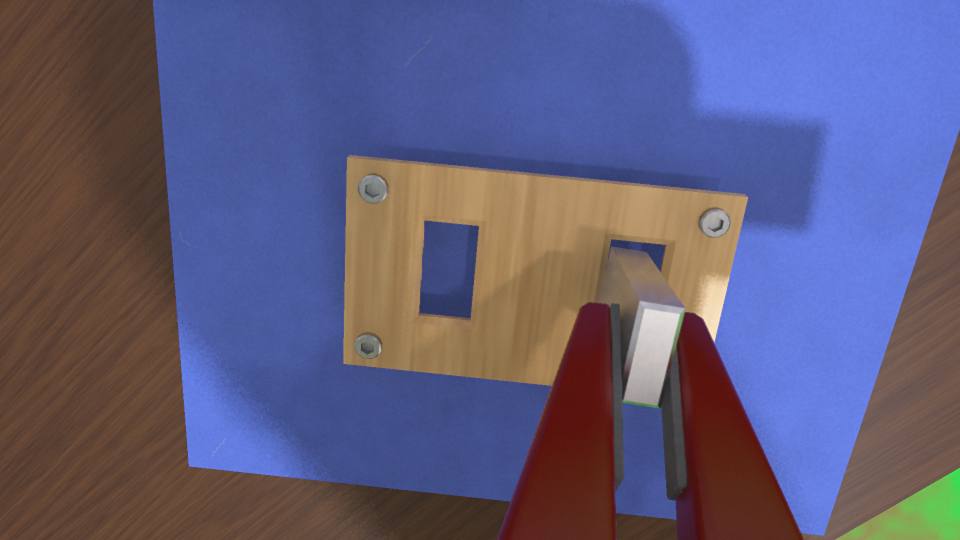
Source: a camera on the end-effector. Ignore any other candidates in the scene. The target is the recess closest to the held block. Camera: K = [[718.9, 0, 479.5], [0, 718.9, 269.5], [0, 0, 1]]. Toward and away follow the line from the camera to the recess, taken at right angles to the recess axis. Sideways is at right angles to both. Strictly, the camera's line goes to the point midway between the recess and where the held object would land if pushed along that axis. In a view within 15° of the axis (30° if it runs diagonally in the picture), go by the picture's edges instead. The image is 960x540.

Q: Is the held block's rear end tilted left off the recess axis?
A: no
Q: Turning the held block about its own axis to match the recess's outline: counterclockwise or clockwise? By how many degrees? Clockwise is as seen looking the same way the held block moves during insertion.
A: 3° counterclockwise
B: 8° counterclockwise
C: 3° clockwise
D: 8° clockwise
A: A
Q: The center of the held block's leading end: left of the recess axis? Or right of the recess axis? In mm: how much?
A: 1.9 mm left
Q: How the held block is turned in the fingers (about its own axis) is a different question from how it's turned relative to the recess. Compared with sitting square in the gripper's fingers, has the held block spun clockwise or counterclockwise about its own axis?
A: clockwise
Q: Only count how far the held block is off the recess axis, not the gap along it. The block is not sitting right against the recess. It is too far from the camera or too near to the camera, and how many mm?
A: Too near to the camera, by 2.0 mm.
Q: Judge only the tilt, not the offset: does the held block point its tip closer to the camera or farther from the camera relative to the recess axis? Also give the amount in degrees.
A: 5° farther
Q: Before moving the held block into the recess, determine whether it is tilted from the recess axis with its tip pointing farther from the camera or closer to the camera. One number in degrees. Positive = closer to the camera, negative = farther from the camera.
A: -5
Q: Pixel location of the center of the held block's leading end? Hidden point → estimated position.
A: [619, 288]
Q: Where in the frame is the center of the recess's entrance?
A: [630, 292]
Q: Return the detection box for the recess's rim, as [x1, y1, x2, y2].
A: [596, 241, 667, 341]
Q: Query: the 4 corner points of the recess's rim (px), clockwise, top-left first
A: [611, 241], [667, 246], [649, 341], [596, 336]
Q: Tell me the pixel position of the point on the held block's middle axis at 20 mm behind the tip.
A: [635, 323]
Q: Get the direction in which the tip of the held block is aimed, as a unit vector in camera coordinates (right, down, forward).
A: [0.05, -0.28, 0.96]
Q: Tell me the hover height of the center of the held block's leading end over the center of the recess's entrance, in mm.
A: 0.9
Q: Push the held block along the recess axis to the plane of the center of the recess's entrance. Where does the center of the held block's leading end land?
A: [618, 287]
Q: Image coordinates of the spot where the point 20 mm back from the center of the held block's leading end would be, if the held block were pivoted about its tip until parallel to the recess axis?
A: [633, 332]
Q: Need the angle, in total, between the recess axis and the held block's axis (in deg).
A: 5
